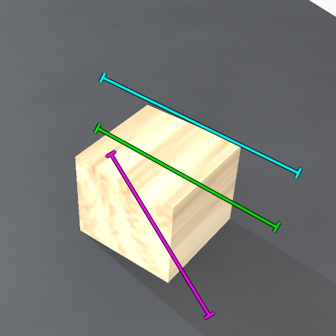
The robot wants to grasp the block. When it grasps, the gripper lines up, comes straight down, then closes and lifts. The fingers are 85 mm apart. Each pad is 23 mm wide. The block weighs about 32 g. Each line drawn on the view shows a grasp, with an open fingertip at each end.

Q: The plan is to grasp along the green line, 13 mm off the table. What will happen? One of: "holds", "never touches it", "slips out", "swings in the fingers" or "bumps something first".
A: holds
